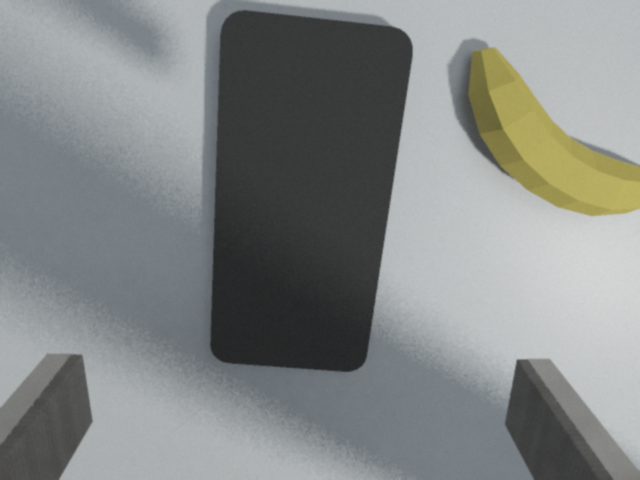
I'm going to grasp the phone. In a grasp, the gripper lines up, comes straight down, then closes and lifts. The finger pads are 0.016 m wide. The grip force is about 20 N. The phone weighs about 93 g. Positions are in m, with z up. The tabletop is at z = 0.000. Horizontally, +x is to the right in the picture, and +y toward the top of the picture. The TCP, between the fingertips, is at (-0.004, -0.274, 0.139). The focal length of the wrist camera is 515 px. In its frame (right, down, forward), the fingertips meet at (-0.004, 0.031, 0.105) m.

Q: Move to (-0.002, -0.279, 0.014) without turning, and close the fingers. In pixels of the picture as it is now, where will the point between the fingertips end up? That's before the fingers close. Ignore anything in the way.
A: (309, 222)

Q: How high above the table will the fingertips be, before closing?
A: 0.014 m

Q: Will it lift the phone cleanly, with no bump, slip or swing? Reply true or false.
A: false
